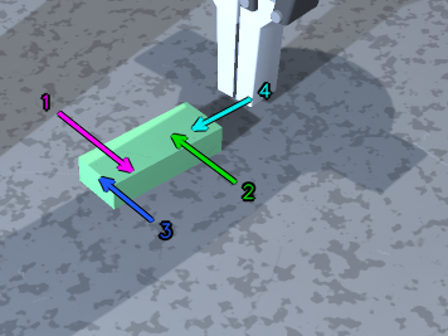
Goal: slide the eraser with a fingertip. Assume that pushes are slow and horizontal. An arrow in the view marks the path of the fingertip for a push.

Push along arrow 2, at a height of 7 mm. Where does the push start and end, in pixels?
From (234, 181) to (173, 136)

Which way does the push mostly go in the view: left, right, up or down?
left

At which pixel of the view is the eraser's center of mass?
(151, 154)

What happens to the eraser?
It slides, and turns counterclockwise by about 40° (seen from above).
